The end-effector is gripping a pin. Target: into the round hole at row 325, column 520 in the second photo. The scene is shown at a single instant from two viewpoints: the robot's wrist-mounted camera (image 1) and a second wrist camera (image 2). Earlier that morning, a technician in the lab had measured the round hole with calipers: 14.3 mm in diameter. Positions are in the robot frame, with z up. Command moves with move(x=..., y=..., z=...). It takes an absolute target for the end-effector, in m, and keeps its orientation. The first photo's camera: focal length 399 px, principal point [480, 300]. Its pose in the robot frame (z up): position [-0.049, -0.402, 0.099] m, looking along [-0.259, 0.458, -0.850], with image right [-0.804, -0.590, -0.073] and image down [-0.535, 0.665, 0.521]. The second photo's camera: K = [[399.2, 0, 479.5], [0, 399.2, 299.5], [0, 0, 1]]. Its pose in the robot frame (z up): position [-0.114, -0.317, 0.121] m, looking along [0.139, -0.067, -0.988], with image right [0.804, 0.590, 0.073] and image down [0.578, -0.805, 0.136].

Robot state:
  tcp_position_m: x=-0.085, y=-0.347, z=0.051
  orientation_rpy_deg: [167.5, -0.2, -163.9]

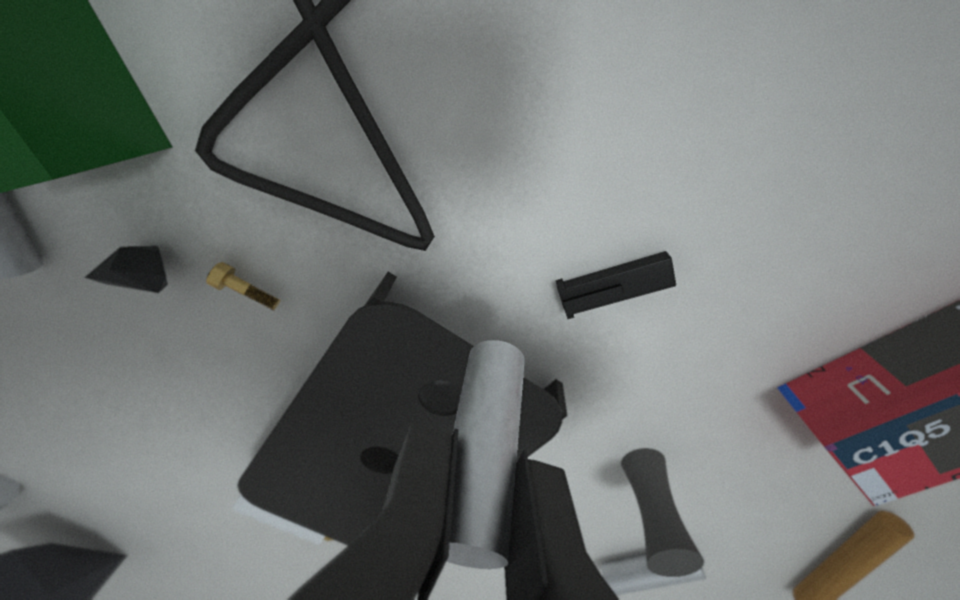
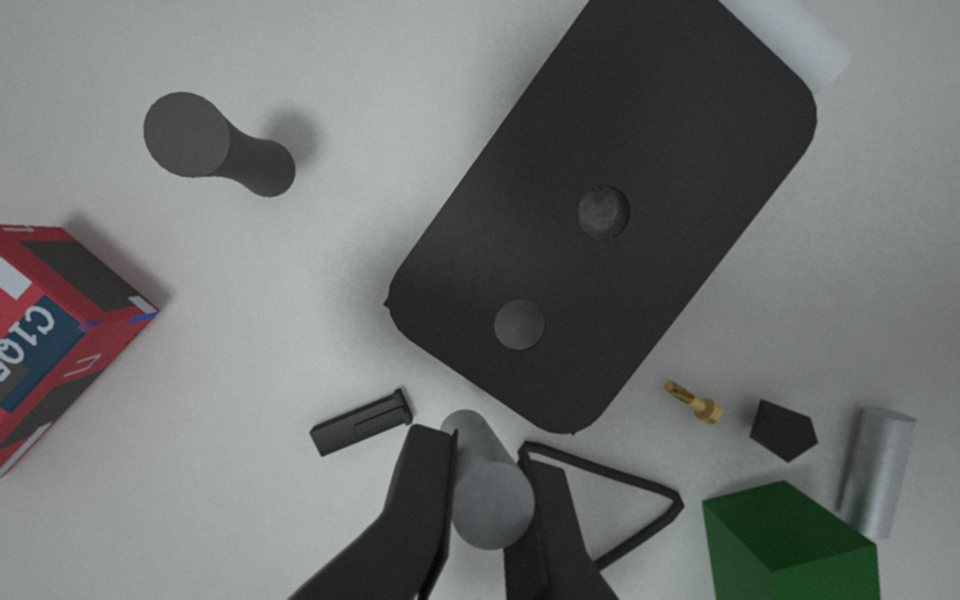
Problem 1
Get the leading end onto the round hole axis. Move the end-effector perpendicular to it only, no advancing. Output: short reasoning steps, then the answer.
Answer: Now at x=-0.085, y=-0.347, z=0.051
Move by x=-0.002, y=0.030, z=0.000
x: -0.085 - 0.002 = -0.087
y: -0.347 + 0.030 = -0.317
z: 0.051 + 0.000 = 0.051
Answer: move(x=-0.087, y=-0.317, z=0.051)
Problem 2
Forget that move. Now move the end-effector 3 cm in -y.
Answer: move(x=-0.085, y=-0.377, z=0.051)
